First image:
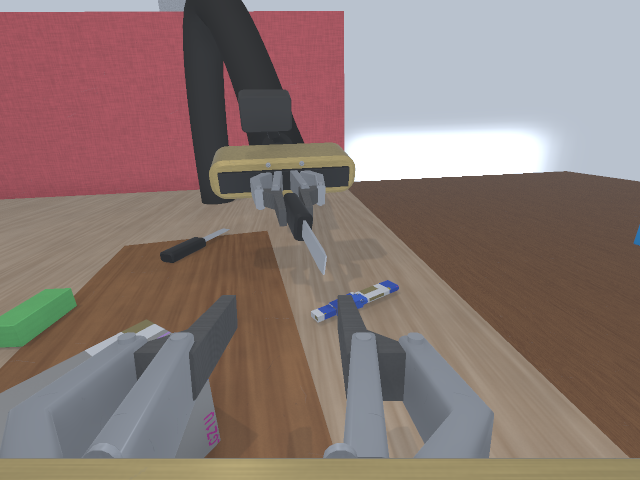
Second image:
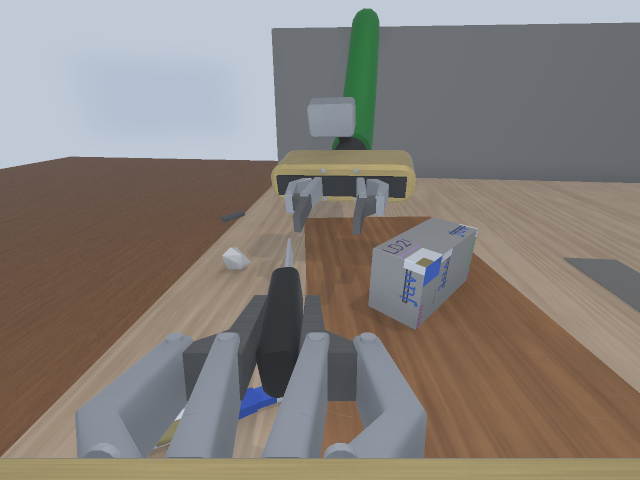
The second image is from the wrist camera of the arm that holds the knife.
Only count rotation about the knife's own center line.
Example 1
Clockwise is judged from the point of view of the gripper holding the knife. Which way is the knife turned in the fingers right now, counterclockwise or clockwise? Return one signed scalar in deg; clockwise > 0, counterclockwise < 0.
-7
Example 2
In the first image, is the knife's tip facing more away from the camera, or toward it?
Toward
